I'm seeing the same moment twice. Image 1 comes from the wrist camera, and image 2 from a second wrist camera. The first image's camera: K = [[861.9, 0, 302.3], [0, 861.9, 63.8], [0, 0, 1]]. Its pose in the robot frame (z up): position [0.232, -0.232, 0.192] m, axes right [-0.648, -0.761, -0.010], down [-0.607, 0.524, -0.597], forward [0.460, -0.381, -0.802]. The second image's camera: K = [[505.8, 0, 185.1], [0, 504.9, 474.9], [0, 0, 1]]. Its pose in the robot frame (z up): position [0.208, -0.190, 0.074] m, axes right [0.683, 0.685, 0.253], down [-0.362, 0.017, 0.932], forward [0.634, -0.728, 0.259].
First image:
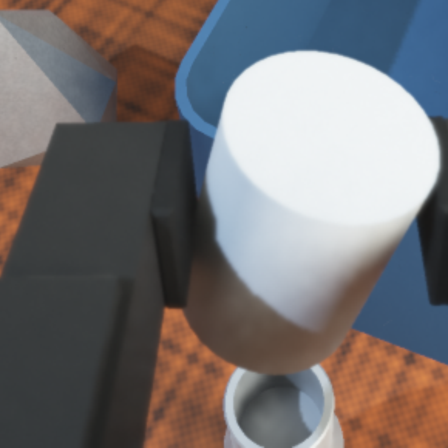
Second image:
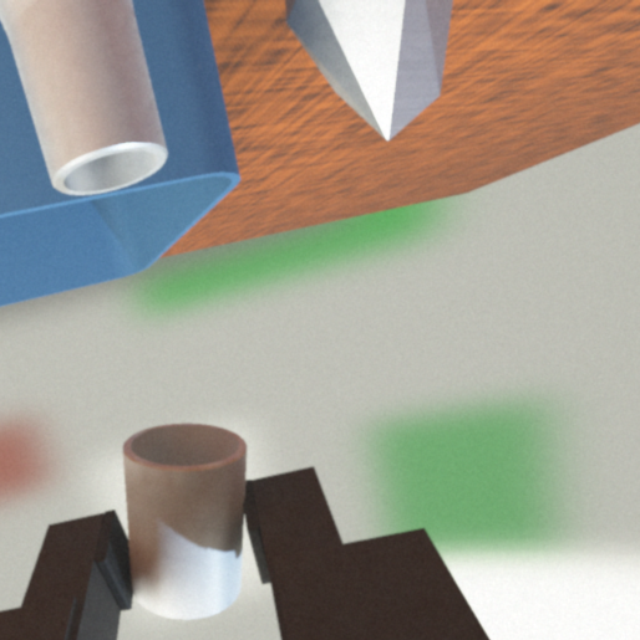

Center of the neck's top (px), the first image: (278, 401)
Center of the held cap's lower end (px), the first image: (267, 289)
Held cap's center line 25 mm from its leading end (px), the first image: (320, 162)
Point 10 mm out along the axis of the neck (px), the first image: (276, 382)
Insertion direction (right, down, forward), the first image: [0.01, 0.60, 0.80]
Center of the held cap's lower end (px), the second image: (184, 443)
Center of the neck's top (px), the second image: (111, 172)
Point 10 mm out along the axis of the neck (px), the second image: (129, 242)
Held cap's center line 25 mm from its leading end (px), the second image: (186, 561)
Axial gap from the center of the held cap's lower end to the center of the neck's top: 43.4 mm
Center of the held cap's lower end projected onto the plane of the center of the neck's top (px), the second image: (112, 174)
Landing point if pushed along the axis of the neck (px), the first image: (278, 393)
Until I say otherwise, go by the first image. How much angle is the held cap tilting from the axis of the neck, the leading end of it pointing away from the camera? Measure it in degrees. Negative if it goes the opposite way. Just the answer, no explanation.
-7
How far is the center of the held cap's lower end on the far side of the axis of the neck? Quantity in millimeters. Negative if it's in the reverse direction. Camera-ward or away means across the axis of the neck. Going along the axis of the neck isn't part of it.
1.1
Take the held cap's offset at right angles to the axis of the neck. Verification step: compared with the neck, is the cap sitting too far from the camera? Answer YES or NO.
YES
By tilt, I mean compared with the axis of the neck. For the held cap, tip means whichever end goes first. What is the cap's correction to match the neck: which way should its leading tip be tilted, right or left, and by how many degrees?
Right, 16 degrees
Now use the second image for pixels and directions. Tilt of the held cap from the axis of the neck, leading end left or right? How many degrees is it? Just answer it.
Right, 13 degrees
